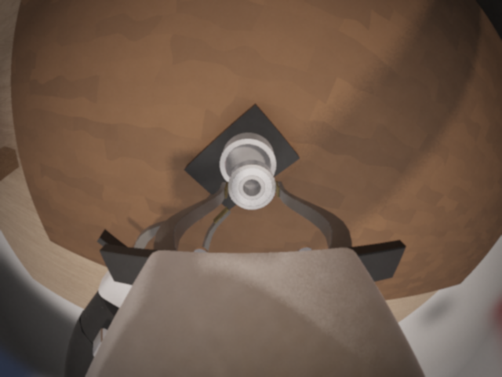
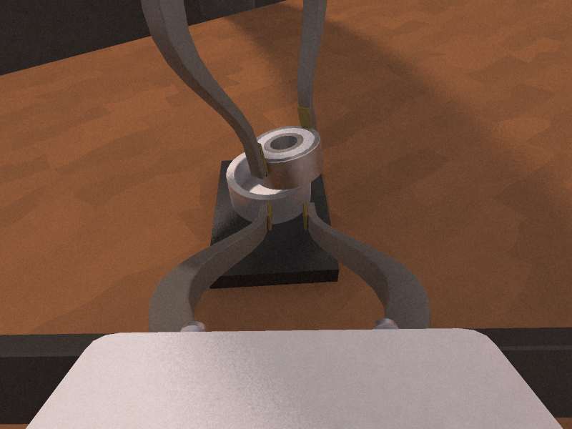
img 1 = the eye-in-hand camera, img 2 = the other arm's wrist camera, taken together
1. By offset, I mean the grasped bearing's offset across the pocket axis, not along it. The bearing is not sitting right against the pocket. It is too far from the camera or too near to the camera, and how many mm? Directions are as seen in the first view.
Too far from the camera, by 12.0 mm.
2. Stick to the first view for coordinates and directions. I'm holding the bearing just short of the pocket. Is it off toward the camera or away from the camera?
It's off away from the camera.
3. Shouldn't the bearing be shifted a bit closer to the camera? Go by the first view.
Yes
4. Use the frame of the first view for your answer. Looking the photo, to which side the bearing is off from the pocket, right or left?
Right
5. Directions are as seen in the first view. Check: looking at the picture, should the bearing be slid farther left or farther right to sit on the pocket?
Farther left
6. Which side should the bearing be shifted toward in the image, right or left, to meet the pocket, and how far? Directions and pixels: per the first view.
Left, 3.3 mm
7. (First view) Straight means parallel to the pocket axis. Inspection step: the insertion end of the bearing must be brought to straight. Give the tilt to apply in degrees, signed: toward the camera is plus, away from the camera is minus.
11°
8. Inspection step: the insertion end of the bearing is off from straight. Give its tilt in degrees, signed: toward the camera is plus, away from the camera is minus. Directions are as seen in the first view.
-11°
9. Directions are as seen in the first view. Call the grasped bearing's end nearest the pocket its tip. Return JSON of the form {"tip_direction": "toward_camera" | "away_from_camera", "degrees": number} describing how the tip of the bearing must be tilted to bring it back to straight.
{"tip_direction": "toward_camera", "degrees": 11}
